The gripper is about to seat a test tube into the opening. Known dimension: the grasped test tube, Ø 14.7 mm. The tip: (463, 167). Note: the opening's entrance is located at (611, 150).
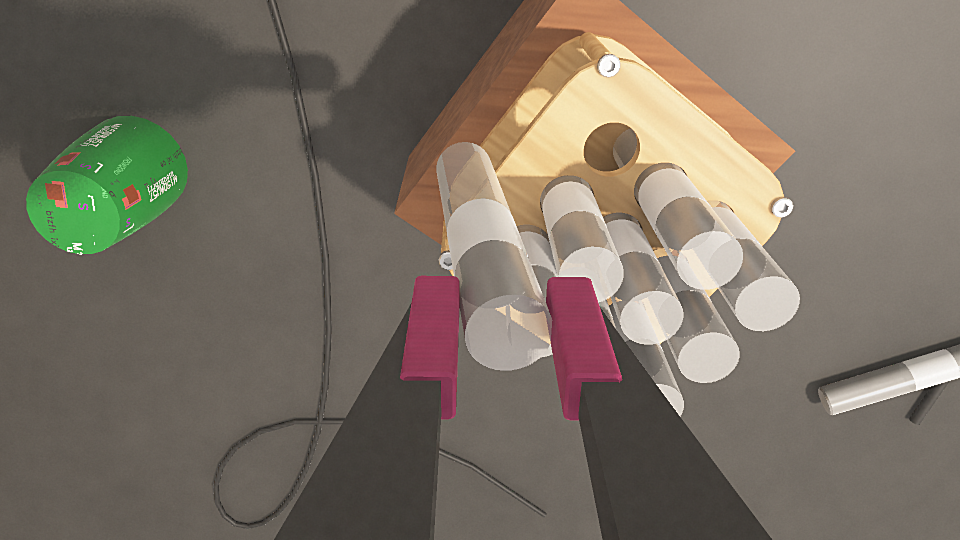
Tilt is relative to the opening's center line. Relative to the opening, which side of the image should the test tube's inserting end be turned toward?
Right
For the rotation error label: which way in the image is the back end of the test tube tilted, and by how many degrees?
Right, 6°
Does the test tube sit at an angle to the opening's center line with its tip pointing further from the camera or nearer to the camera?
nearer
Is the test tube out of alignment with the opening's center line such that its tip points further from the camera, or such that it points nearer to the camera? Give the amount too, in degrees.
nearer, 2°
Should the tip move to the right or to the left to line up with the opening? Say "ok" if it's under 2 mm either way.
right
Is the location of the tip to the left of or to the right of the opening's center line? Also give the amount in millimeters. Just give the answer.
left, 39.5 mm
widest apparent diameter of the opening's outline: 58 px
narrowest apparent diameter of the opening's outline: 52 px
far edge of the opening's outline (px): (617, 175)
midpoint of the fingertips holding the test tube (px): (502, 295)
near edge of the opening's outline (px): (606, 123)
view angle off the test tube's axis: 20°
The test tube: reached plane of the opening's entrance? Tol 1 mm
no
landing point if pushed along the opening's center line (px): (463, 159)
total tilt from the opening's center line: 6°
